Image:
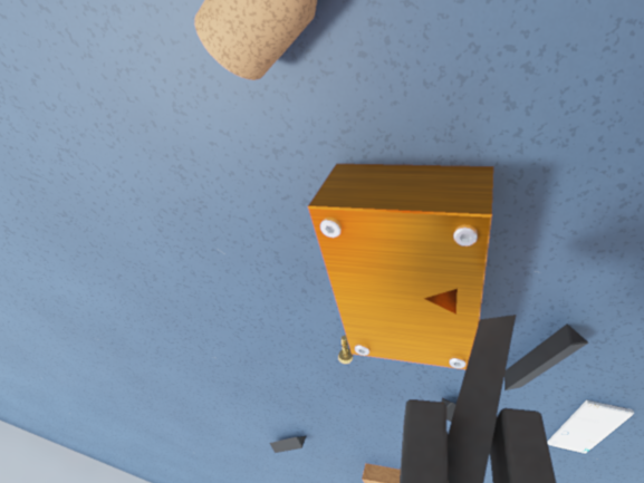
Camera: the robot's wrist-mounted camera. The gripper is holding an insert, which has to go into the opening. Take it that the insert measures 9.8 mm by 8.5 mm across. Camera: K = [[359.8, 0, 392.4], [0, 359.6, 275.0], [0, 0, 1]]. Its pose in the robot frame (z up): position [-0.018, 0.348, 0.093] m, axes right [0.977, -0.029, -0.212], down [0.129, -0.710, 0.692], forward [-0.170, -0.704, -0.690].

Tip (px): (502, 322)
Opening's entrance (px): (445, 300)
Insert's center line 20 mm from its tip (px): (487, 392)
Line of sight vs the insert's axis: 50.9°
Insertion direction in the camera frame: [0.21, -0.69, 0.69]
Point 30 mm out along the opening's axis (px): (431, 396)
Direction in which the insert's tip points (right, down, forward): [0.36, -0.67, 0.64]
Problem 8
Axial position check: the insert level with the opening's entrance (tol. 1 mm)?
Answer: No
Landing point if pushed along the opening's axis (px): (502, 296)
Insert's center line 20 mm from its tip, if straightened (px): (502, 395)
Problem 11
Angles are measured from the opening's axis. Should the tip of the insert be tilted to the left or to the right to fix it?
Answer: The tip should be tilted to the left.
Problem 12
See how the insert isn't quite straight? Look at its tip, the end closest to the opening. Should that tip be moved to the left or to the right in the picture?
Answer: Left
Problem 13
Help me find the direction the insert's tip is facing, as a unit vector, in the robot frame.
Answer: [0.16, 0.02, -0.99]
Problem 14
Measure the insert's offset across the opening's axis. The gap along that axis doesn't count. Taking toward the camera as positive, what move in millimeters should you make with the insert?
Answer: -4.0 mm
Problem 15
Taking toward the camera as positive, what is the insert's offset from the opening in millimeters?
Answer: 4.0 mm
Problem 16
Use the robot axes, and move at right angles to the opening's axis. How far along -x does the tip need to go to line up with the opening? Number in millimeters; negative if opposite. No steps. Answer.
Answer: 15.1
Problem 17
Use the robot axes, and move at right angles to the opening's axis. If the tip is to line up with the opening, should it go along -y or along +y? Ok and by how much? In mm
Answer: 5.2 mm -y
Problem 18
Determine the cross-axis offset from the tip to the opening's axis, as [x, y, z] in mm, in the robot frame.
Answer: [-15.1, -5.2, 0.0]
